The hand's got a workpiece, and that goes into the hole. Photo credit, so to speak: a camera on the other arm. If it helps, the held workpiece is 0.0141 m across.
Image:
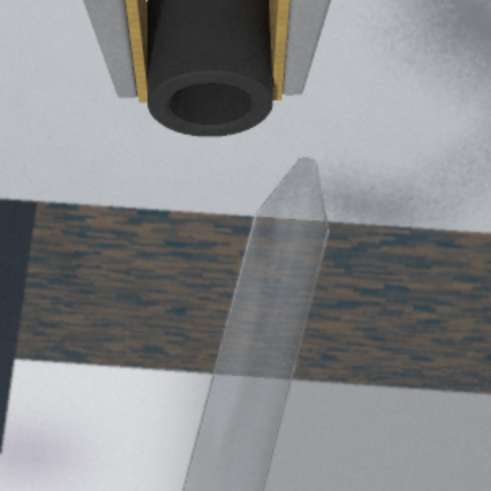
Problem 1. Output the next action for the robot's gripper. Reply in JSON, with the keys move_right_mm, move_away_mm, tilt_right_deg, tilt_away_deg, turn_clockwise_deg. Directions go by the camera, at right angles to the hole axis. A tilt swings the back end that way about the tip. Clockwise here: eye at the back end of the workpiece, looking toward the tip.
{"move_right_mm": -17.5, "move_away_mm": -10.7, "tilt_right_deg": 16, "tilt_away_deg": -3, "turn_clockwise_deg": 0}
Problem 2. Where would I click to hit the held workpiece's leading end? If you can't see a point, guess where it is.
(307, 161)
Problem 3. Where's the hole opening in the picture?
(210, 107)
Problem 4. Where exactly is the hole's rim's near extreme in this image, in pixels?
(207, 85)
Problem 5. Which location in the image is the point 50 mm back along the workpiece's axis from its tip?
(242, 416)
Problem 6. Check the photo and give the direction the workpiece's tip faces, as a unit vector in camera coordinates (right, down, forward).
[0.25, -0.95, 0.18]
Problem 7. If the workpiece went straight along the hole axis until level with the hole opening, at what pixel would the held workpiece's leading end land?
(306, 132)
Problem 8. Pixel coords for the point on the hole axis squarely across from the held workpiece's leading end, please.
(211, 138)
